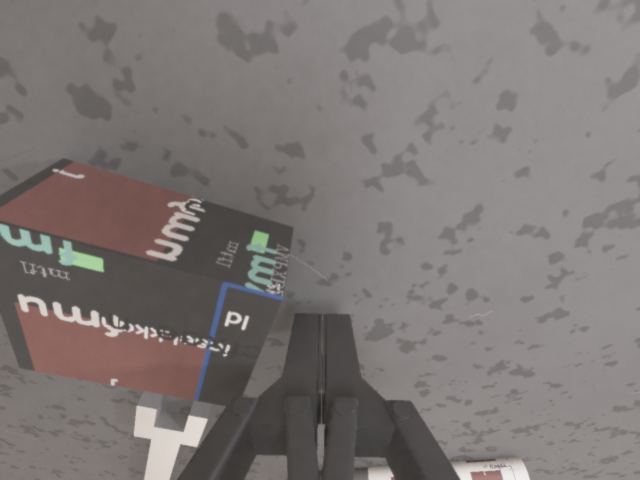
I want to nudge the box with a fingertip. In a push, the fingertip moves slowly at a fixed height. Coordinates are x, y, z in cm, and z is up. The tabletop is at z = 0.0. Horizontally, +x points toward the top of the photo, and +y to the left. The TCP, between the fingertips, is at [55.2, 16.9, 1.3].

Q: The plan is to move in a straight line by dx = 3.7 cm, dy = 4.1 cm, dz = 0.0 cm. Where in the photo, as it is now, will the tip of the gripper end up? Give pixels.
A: [188, 251]

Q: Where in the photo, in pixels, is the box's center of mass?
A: [159, 296]

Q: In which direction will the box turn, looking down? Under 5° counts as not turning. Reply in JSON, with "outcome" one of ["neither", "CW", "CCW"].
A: {"outcome": "CCW"}

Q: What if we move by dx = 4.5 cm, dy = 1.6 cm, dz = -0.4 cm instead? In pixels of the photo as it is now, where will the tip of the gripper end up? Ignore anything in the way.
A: [271, 227]

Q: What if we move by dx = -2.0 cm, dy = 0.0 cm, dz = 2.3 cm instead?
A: [321, 420]
